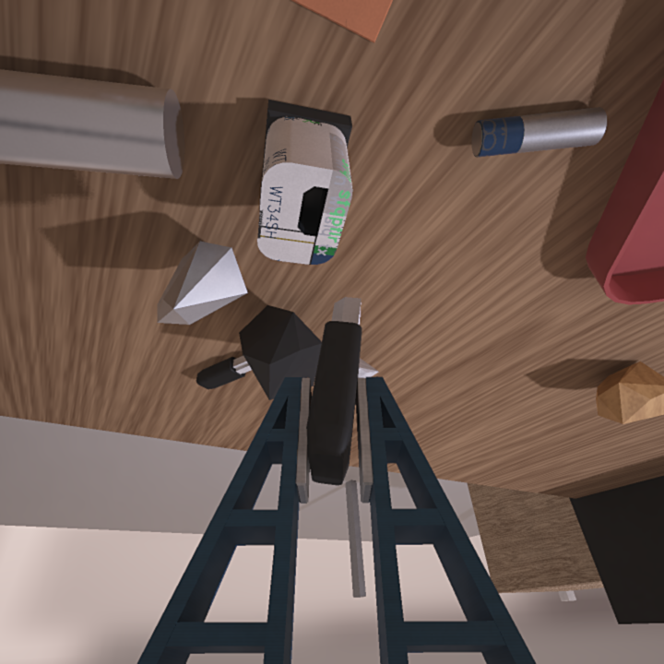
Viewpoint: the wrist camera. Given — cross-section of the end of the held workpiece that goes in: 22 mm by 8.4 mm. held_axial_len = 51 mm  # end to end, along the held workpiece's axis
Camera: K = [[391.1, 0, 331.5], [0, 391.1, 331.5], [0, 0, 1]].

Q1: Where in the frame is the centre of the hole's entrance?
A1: (311, 212)
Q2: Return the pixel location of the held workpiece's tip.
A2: (347, 319)
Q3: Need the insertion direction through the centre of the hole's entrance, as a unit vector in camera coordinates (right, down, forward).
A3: [-0.05, -0.80, 0.59]
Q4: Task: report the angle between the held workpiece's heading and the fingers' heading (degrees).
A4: 9°
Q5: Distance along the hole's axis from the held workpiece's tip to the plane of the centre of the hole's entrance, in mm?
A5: 45 mm
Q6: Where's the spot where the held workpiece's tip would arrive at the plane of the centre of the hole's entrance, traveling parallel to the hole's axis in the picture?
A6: (338, 232)
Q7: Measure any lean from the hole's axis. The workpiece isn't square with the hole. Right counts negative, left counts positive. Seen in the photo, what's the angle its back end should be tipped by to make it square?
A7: -10°
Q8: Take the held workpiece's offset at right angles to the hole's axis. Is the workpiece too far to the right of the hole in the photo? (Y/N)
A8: Y
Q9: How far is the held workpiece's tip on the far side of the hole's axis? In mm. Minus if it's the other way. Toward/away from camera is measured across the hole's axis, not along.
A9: 10
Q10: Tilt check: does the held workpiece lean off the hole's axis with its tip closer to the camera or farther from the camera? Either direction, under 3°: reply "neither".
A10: neither
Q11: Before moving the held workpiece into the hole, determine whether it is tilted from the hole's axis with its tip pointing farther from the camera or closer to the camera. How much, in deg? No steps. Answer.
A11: Farther, 2°
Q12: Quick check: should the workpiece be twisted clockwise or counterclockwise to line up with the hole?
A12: clockwise
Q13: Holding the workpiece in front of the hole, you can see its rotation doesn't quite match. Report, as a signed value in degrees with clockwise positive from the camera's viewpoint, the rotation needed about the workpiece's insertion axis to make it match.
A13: +13 degrees
